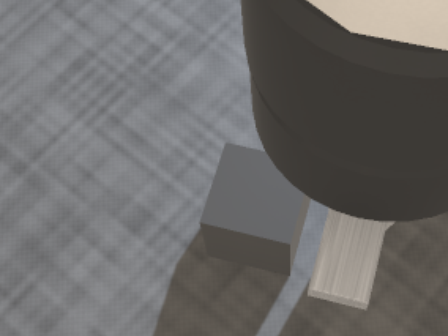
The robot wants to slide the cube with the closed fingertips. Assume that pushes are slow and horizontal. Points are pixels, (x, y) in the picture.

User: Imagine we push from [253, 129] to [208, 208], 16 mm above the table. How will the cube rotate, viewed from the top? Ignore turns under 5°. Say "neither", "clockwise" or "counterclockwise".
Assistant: counterclockwise

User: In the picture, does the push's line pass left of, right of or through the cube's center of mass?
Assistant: Left of it

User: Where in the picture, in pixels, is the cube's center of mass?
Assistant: [258, 210]

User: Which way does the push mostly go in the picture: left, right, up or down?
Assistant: down
